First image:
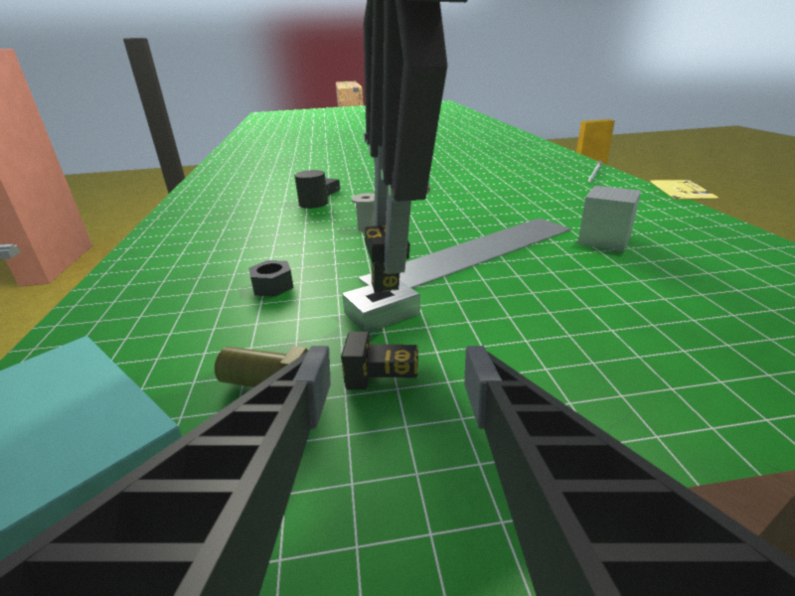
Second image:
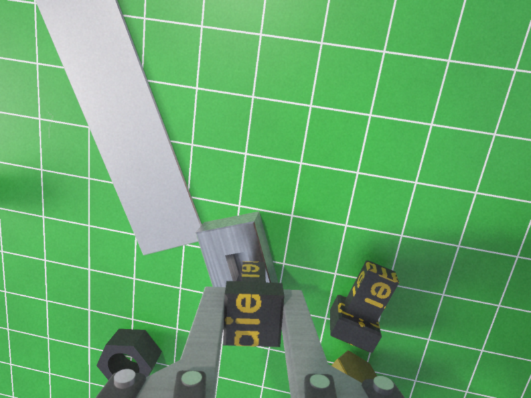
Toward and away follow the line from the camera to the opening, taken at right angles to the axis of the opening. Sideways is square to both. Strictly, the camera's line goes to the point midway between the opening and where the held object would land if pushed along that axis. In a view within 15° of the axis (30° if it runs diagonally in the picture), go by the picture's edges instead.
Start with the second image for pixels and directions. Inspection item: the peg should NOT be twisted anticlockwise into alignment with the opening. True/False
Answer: False
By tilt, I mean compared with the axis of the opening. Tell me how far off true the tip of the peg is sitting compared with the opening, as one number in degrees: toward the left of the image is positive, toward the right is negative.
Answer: 9°
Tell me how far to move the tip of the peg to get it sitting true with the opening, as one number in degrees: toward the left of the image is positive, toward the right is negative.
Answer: -9°
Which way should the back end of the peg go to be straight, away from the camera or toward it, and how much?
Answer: Away from the camera, 6 degrees.
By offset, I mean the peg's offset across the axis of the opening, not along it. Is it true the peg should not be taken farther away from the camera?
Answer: No
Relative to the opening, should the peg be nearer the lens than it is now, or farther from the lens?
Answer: Farther
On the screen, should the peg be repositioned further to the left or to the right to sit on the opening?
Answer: It should be repositioned further to the left.
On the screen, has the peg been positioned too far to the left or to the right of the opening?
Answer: It has been positioned too far to the right.
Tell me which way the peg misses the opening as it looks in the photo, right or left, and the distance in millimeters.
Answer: Right, 6.1 millimeters
